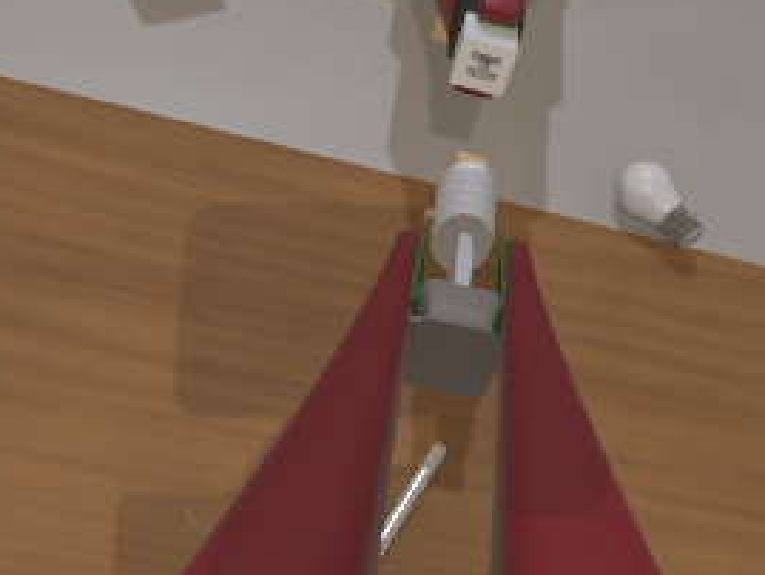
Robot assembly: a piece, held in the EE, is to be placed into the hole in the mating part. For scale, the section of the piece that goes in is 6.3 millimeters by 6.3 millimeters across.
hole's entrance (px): (483, 67)
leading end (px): (468, 166)
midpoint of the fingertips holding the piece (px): (462, 251)
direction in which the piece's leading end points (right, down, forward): [0.05, -0.61, 0.79]
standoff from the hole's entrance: 30 mm
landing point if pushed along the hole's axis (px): (475, 87)
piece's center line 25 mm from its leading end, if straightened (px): (461, 247)

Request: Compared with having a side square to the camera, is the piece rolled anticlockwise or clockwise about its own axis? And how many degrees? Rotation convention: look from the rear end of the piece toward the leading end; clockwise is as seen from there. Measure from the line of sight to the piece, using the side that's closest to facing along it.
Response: Hard to tell from this view: somewhere between 19° clockwise and 9° anticlockwise. A closer look or another angle would help.

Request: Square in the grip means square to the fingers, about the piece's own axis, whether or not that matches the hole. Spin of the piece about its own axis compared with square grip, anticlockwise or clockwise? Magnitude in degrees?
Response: Can't tell exactly from this view: probably between 29° clockwise and 0°. A closer look or another angle would help.

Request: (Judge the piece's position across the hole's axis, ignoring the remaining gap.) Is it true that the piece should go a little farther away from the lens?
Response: No

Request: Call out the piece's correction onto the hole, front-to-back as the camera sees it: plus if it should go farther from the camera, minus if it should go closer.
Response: -6 mm

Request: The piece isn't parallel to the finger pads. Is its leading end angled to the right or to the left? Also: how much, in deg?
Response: 0°

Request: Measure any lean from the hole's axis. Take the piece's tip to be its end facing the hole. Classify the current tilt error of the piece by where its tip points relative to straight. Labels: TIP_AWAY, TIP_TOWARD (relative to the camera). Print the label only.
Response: TIP_AWAY

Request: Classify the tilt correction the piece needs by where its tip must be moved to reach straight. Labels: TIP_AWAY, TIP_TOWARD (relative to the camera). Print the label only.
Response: TIP_TOWARD

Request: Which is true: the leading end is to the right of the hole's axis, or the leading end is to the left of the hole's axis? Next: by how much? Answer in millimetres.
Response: left, 1 mm

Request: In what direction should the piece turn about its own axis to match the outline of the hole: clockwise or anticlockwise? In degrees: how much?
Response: Unclear from this view: somewhere between 18° clockwise and 11° anticlockwise. I'd look again from closer, or from another side.
